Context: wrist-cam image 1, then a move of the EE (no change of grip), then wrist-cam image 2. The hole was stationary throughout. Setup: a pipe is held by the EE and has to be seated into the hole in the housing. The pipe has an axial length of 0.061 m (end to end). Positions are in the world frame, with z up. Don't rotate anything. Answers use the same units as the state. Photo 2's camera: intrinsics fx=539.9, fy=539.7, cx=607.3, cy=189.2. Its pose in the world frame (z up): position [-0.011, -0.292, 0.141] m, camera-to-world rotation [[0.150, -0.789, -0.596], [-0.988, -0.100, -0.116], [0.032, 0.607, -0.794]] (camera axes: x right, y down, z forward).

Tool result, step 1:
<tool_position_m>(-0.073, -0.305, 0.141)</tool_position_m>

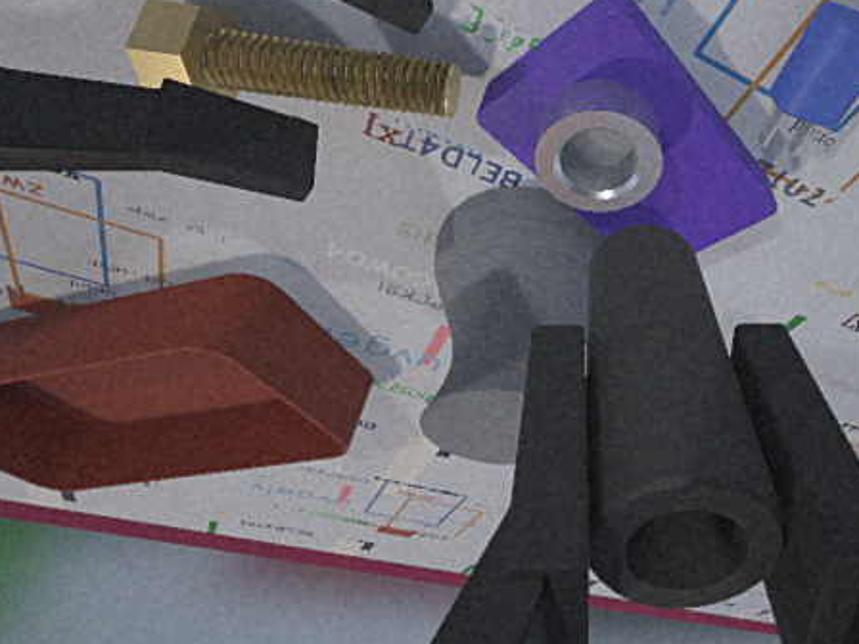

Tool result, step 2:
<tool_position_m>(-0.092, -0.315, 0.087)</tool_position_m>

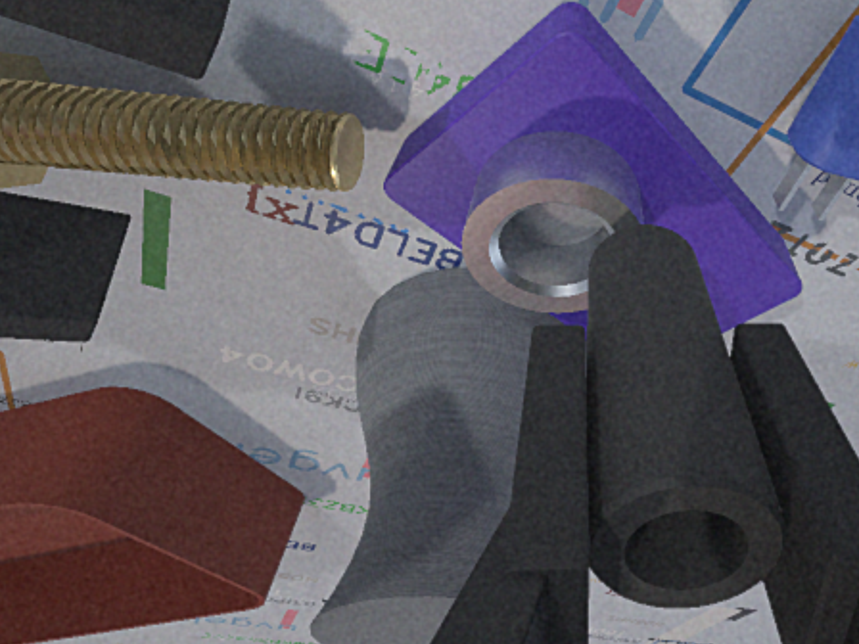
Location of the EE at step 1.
(-0.073, -0.305, 0.141)

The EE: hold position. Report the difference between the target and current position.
(0.000, 0.000, 0.000)
